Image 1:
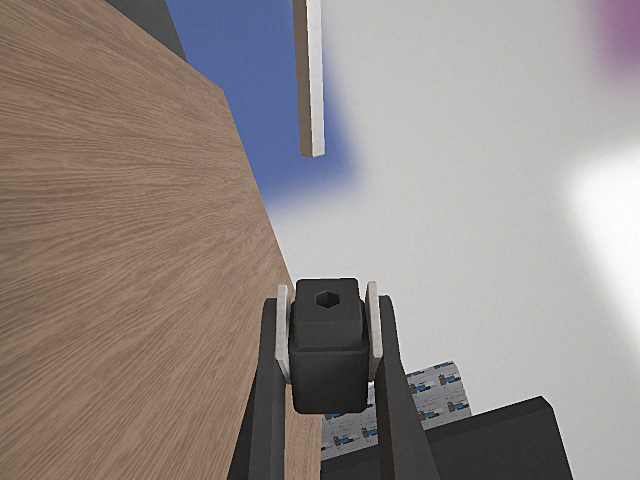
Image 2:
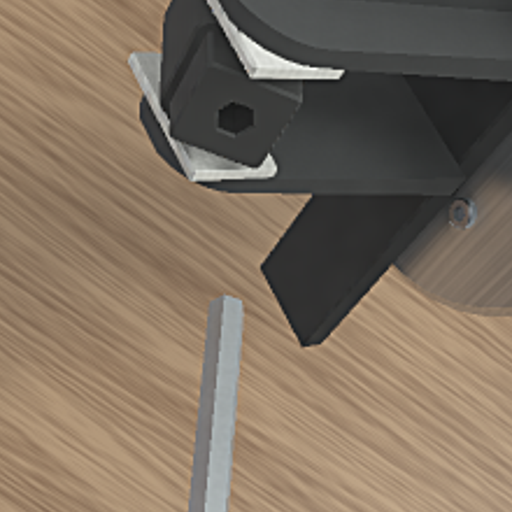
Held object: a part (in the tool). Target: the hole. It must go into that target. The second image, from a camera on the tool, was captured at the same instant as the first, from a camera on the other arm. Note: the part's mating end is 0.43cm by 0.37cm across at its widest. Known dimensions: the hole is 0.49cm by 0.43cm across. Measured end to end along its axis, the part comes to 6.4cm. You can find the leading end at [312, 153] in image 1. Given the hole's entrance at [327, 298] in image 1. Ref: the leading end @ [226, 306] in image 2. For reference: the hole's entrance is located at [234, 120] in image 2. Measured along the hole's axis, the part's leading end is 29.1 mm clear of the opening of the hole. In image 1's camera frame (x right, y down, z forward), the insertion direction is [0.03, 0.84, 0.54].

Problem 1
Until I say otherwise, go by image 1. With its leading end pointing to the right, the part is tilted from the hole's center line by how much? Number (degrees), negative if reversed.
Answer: 0

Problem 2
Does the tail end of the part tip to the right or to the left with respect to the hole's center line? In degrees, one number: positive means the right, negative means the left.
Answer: 0

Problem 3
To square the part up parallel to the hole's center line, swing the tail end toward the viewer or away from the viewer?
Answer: toward

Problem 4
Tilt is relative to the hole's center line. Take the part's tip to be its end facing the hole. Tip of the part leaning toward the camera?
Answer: Yes
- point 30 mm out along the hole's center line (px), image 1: [323, 147]
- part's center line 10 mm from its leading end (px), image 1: [309, 86]
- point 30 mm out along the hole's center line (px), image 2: [233, 303]
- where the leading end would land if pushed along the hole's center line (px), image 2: [228, 130]
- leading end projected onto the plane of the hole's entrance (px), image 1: [318, 298]

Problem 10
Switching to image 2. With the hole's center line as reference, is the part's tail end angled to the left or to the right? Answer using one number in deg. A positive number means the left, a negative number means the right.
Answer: 3

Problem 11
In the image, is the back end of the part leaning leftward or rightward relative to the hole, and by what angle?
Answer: Leftward, 3°
